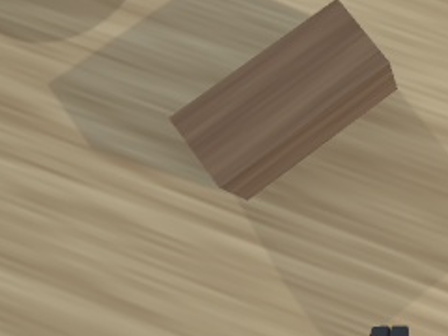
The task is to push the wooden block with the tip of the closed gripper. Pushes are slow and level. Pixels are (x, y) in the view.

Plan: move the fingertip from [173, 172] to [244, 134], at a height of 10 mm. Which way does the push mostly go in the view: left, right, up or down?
right

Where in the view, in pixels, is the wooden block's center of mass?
[291, 102]

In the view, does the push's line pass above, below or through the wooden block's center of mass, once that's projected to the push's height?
Through it

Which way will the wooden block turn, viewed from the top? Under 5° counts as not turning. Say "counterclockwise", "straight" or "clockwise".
straight
